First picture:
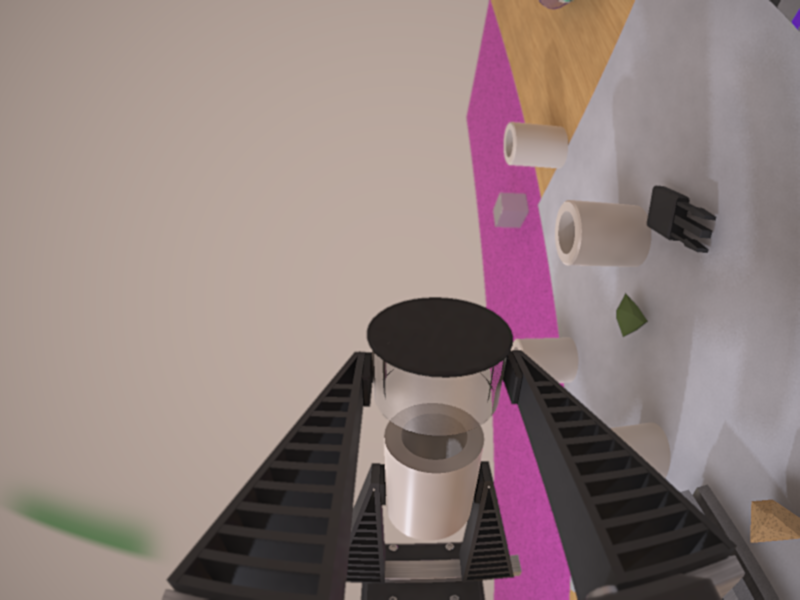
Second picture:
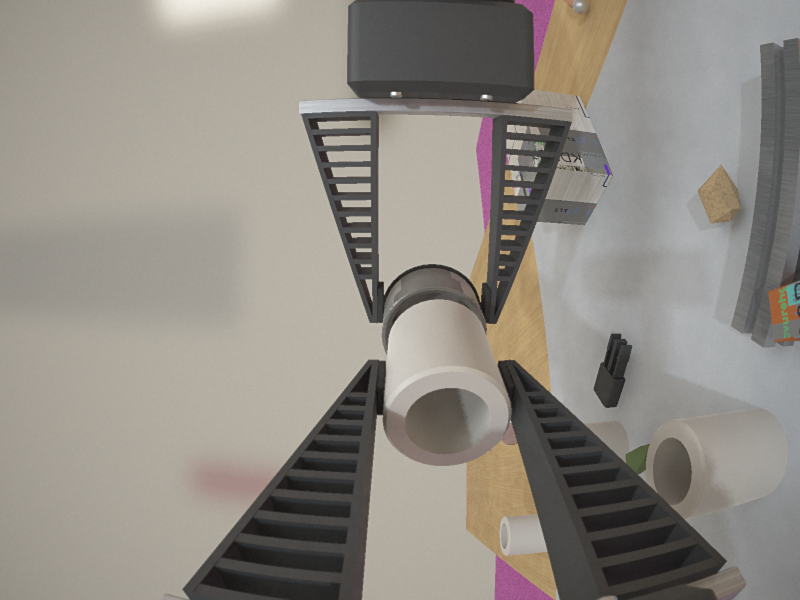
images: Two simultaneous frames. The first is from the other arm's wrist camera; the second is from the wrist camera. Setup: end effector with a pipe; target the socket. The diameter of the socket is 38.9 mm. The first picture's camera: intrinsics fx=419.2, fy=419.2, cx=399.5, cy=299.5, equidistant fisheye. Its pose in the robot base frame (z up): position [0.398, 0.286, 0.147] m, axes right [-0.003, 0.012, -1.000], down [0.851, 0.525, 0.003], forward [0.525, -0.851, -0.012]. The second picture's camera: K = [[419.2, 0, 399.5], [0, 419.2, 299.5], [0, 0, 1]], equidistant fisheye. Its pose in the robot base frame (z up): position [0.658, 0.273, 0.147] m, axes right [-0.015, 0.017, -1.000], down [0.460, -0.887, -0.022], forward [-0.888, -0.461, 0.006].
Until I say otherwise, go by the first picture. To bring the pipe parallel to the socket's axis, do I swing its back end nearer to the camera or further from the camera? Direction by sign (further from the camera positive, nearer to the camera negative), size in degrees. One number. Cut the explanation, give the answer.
0

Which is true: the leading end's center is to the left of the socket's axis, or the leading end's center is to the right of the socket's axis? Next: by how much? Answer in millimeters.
0.3 mm right

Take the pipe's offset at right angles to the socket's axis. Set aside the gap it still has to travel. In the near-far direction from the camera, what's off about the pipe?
It's too near the camera.

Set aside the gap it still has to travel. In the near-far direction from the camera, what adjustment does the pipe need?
Move it farther from the camera.
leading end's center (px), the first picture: (434,435)
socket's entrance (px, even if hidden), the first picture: (436,392)
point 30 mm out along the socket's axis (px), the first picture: (432,447)
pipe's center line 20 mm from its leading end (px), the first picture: (431,468)
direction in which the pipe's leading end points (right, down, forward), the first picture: [0.00, -0.89, -0.45]
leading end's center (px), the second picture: (437,344)
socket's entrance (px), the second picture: (434,336)
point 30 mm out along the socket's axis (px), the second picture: (439,373)
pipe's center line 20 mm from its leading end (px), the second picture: (441,372)
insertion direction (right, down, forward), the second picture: [0.01, -0.38, 0.92]
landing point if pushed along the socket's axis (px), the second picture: (434,325)
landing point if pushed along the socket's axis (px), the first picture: (436,401)

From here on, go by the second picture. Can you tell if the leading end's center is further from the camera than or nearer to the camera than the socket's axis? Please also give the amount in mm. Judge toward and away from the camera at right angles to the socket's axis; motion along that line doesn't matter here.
5.3 mm nearer

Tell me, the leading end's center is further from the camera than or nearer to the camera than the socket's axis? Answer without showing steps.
nearer
